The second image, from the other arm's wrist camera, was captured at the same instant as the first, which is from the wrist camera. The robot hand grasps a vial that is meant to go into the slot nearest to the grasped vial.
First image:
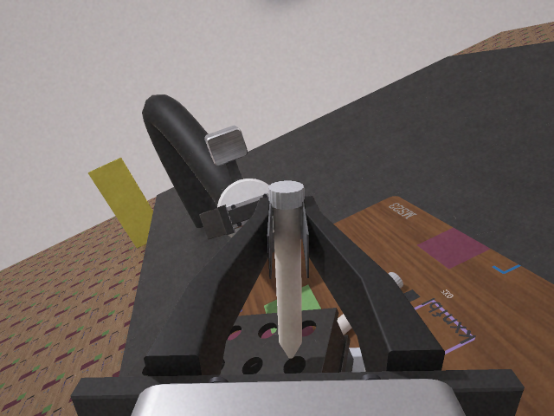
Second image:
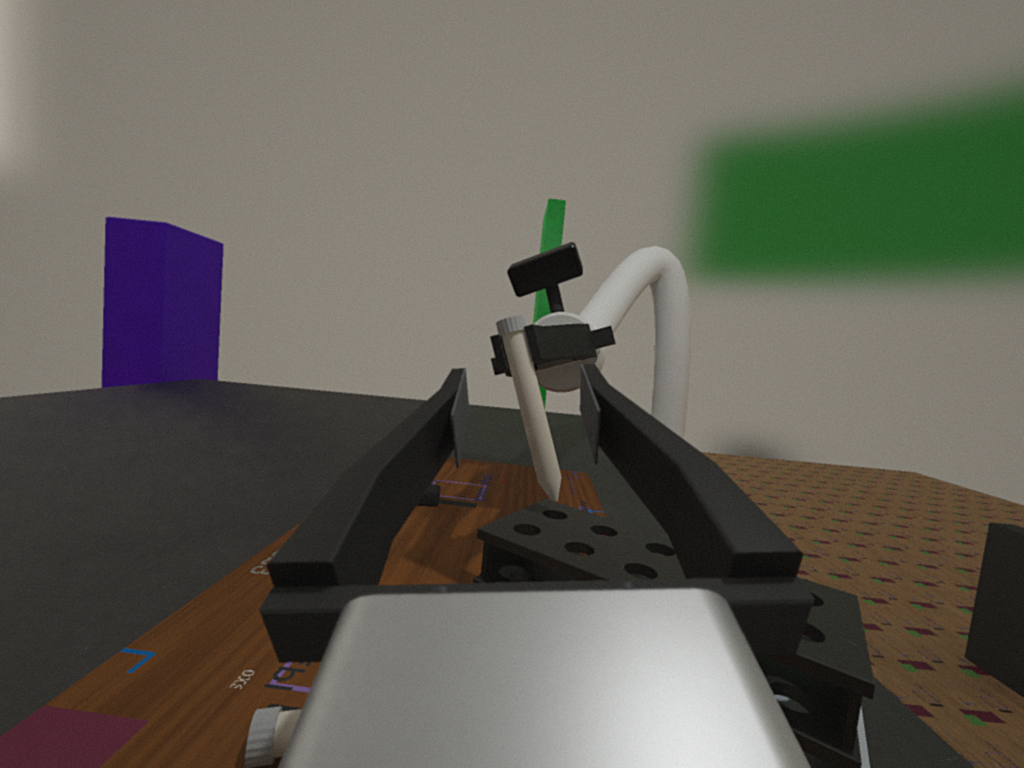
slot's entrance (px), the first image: (294, 365)
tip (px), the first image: (290, 356)
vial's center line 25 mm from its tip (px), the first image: (290, 323)
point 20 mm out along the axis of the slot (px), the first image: (282, 342)
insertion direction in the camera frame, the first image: [0.38, 0.85, 0.38]
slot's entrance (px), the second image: (555, 514)
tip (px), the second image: (554, 500)
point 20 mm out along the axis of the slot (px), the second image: (558, 481)
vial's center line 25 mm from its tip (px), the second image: (544, 459)
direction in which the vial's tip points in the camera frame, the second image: [0.24, 0.97, -0.02]
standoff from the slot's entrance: 8.3 mm
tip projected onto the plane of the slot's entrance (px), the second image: (553, 514)
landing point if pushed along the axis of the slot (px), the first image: (295, 365)
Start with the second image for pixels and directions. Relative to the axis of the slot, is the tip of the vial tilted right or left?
right
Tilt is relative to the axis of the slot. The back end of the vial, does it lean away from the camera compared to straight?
Yes
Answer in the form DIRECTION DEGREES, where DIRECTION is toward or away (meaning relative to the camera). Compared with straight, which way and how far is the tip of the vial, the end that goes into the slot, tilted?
toward 3
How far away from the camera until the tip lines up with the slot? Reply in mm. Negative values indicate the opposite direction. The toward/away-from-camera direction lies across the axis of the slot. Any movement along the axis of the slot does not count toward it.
-0.1
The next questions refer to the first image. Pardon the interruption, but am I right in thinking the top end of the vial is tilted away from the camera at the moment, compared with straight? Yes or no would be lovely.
No
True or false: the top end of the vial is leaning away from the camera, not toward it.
False
